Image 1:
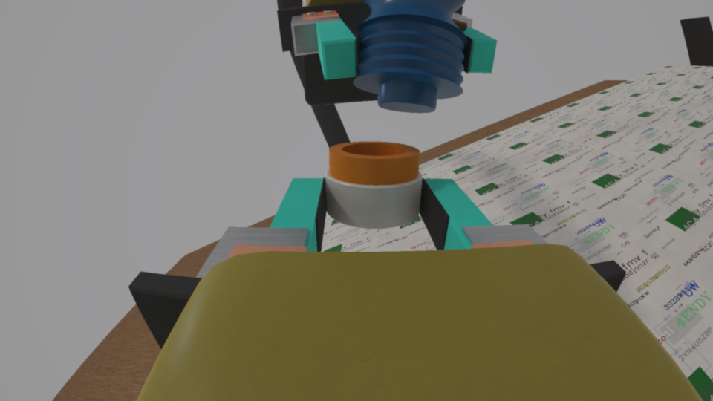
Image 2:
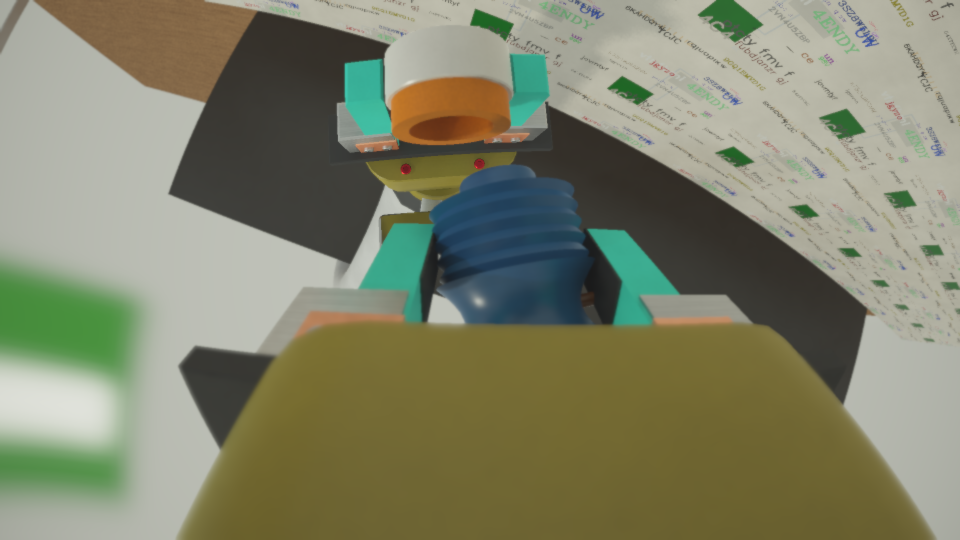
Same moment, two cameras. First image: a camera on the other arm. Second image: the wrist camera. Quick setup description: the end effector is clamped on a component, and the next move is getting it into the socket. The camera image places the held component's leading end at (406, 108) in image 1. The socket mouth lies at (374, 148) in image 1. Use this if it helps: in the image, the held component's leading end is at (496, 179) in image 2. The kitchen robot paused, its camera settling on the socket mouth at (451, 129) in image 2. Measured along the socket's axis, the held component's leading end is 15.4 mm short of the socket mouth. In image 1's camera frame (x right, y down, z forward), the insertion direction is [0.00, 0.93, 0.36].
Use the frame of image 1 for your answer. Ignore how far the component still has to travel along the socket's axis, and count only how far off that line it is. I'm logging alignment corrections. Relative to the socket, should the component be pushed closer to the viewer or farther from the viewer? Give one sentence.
It should be pushed closer to the viewer.
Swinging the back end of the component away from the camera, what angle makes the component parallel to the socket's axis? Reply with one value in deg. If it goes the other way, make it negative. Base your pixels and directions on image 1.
-12.5
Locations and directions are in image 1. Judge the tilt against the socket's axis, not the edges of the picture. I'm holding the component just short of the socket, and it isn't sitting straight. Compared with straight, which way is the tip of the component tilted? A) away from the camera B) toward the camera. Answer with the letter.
B
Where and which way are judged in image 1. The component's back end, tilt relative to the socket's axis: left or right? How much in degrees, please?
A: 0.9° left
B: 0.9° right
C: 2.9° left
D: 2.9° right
D
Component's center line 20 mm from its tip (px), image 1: (409, 57)
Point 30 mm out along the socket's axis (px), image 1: (375, 67)
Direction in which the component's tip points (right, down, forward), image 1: [-0.08, 0.99, 0.15]
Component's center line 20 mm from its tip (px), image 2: (510, 249)
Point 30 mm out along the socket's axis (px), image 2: (459, 234)
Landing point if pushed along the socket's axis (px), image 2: (492, 127)
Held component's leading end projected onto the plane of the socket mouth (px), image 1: (405, 149)
